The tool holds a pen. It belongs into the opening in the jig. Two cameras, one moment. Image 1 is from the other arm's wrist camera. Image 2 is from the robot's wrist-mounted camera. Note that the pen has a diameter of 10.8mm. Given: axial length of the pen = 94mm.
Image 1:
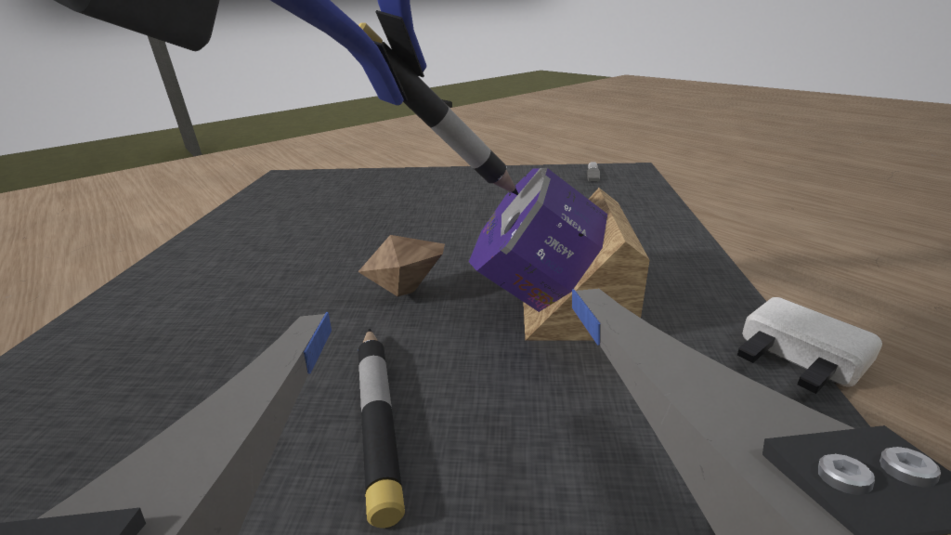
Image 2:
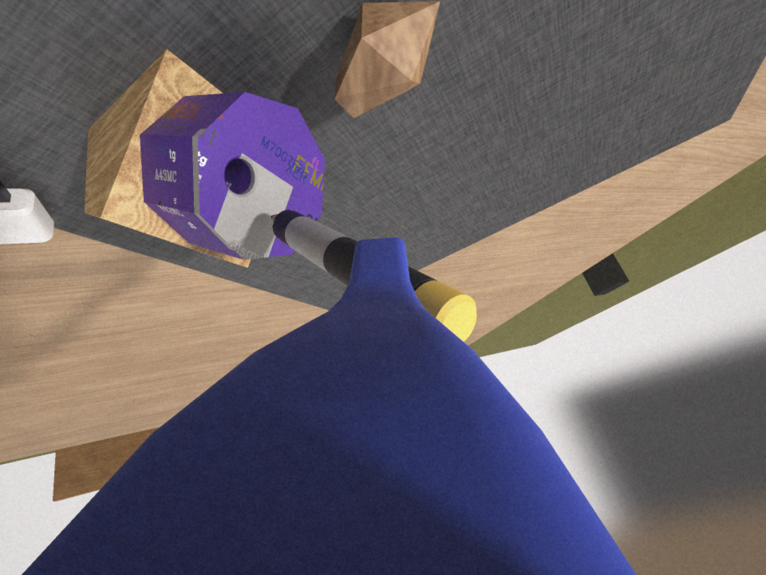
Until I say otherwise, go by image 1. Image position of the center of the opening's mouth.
(510, 222)
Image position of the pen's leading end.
(517, 194)
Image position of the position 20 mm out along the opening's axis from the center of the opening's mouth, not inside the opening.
(473, 195)
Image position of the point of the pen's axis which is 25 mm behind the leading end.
(482, 159)
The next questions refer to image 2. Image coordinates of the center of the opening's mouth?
(241, 176)
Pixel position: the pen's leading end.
(272, 216)
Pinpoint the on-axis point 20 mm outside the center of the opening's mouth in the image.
(283, 181)
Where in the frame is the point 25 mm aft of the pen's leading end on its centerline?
(300, 232)
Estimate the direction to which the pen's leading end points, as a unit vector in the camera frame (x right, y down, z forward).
[-0.57, -0.35, 0.74]
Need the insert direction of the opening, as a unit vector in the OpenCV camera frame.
[-0.82, -0.23, 0.52]
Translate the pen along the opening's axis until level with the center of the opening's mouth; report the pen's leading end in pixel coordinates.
(269, 216)
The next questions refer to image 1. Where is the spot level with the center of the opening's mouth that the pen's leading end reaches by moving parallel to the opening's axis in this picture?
(520, 196)
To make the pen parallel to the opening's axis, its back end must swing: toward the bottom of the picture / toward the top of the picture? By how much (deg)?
Down, 6°
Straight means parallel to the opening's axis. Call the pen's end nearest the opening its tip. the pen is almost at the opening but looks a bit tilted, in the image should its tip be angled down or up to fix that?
its tip should be angled up.
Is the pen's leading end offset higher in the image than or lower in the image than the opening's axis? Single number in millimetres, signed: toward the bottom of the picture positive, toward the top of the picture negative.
-12
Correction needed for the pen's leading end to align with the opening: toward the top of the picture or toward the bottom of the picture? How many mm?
Down, 12 mm
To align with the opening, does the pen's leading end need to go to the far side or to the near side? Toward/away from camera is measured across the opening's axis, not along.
Near side
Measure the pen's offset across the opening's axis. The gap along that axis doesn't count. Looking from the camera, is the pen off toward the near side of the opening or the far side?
Far side
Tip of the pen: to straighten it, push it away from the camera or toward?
Toward
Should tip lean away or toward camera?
toward
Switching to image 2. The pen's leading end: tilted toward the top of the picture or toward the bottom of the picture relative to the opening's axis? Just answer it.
Up
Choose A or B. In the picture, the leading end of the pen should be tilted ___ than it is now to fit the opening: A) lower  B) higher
A
